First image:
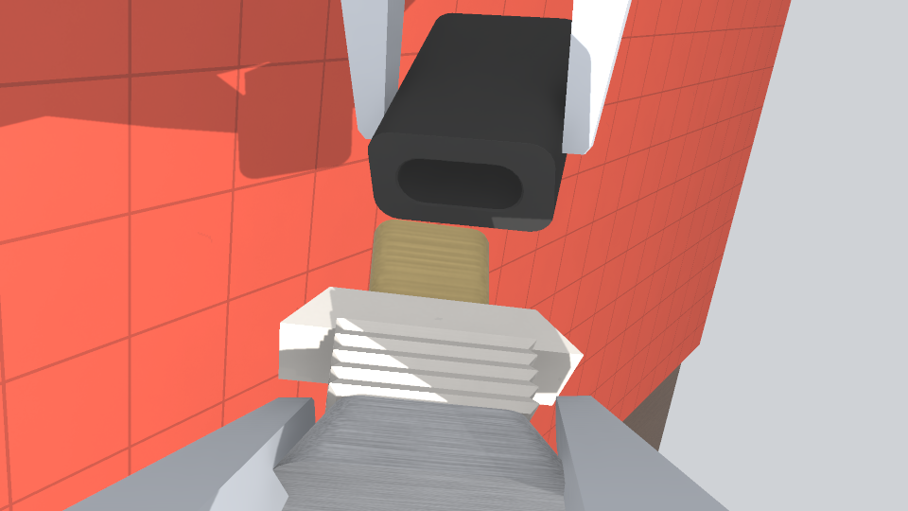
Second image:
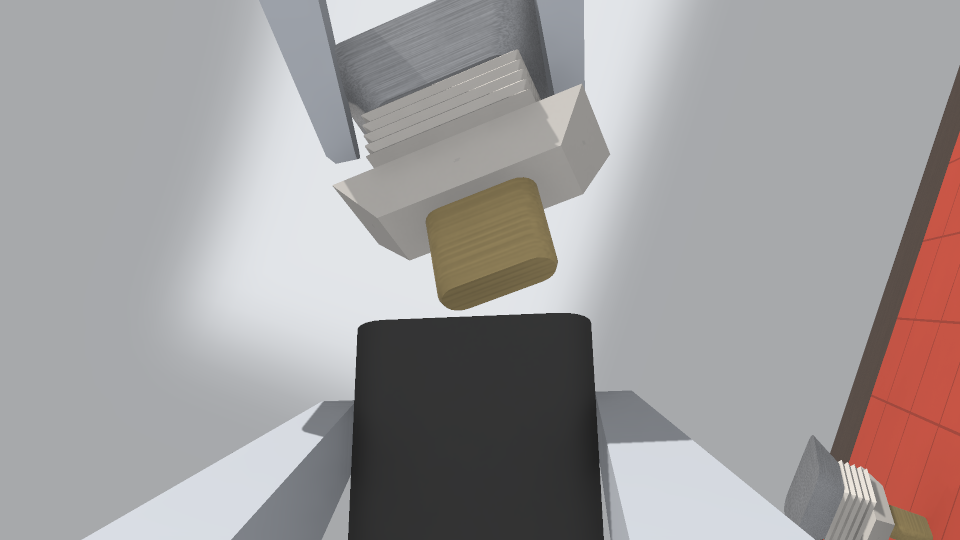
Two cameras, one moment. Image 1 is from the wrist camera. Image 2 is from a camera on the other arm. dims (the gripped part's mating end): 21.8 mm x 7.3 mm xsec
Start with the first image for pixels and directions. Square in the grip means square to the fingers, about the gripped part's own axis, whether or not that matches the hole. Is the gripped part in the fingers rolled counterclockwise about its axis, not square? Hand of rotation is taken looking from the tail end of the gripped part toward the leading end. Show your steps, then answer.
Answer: Across its leading end, its midline runs from (378, 228) to (485, 241)
Square in the fingers, that would run from (378, 236) to (486, 234)
So it's rolled about 14° clockwise
Final answer: No
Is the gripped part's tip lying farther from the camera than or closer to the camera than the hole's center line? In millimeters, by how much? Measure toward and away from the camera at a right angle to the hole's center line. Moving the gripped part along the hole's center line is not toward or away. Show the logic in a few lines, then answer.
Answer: The first image: leading end at (432, 235), hole at (458, 185)
The second image: leading end at (498, 284), hole at (479, 338)
Let g be the gap along the axis, d the offset away from the first image's camera, and s the offset to the right in the first image
s ≈ -1.4 mm
In the first image it looks 10.5 mm out along the axis: 0.61 g + 0.8 d + 0.01 s = 10.5
In the second image it looks 9.1 mm out along the axis: 0.95 g - 0.29 d - 0.13 s = 9.1
Solving: g = 10.9 mm, d = 4.9 mm
Final answer: Farther, 4.9 mm
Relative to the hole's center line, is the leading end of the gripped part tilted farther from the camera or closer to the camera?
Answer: Closer
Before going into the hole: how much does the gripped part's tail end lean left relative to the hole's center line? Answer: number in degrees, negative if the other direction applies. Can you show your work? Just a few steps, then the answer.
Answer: Leading end at (432, 235)
50 mm back along its center line: (420, 493)
If it were straight, that would be at (351, 445)
The difference has a component of 84.0 px right
At about 6.63 px/mm, that's 84.0 / 6.63 = 12.7 mm
Its tail end leans asin(12.7 / 50) = 15° that way, so its leading end points left
Final answer: -15
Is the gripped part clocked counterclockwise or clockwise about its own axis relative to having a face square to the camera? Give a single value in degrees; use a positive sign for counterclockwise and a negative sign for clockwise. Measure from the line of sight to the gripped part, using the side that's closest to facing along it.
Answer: -7
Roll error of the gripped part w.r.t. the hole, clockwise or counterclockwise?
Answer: Clockwise
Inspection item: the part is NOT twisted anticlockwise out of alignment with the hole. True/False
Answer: True
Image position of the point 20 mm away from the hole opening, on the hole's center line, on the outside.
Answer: (434, 249)
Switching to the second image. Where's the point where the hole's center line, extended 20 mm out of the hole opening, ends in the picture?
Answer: (478, 226)
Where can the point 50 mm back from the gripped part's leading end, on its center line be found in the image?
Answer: (456, 94)
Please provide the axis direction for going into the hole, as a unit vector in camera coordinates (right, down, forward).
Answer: [0.01, 0.92, -0.38]
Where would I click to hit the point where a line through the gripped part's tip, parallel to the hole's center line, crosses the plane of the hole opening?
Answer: (499, 345)
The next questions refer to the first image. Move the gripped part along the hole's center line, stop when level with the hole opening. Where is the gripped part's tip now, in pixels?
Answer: (445, 201)
